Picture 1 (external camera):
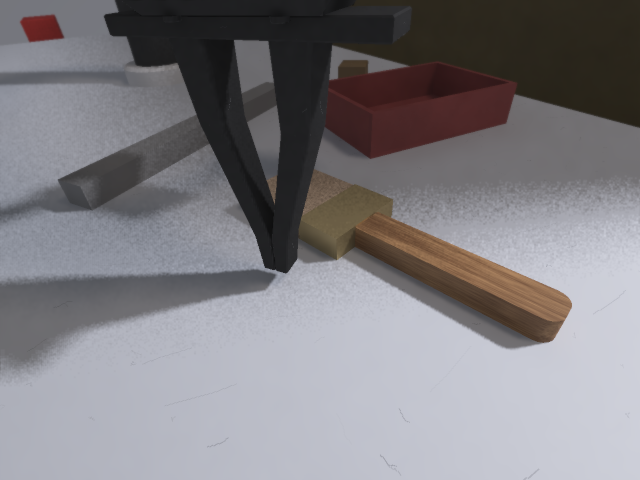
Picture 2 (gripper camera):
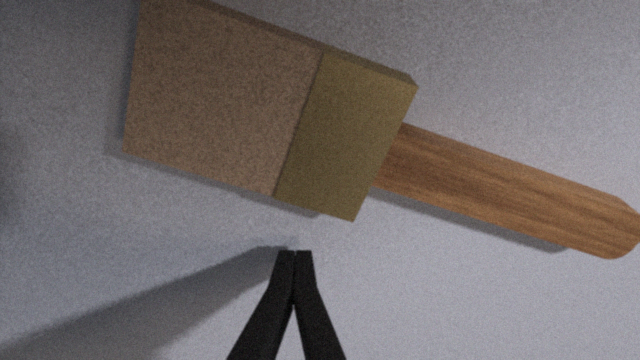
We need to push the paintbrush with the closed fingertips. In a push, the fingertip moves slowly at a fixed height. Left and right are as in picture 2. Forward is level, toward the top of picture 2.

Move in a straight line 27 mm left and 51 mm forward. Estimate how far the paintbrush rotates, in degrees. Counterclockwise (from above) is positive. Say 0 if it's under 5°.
-13
